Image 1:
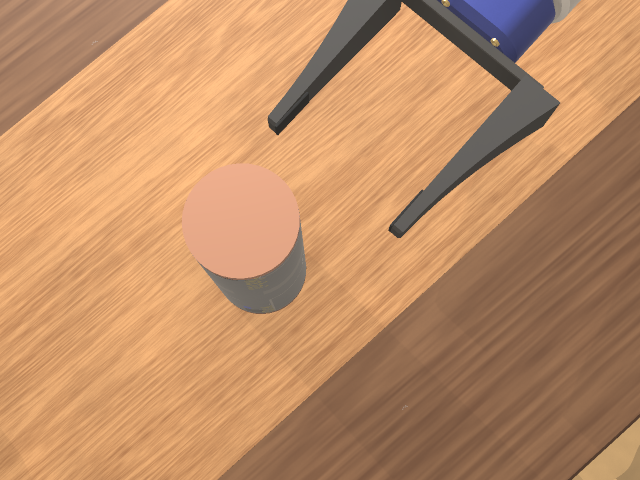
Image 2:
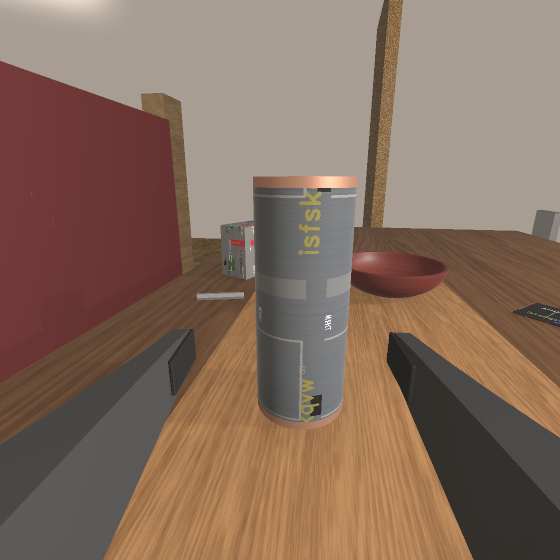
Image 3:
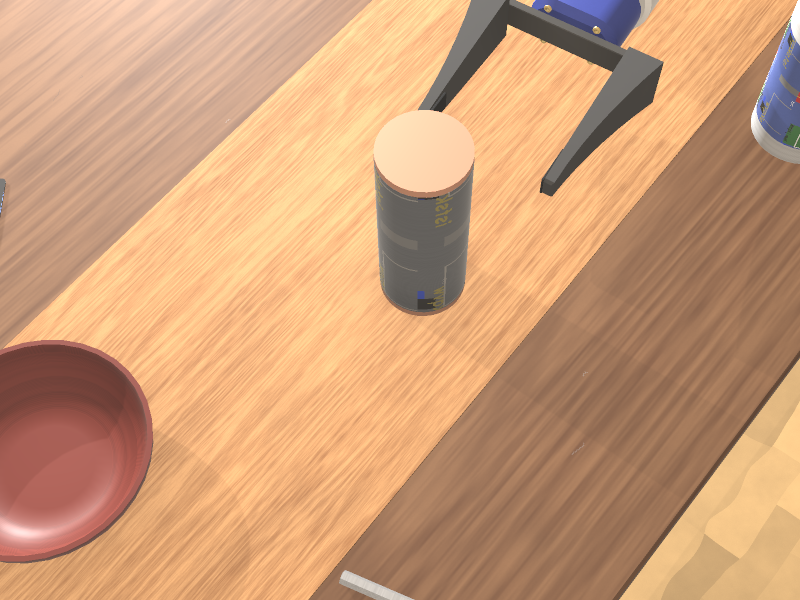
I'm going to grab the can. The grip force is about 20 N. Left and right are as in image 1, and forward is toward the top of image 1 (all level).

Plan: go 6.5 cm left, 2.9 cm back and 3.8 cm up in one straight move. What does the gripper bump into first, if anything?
The can
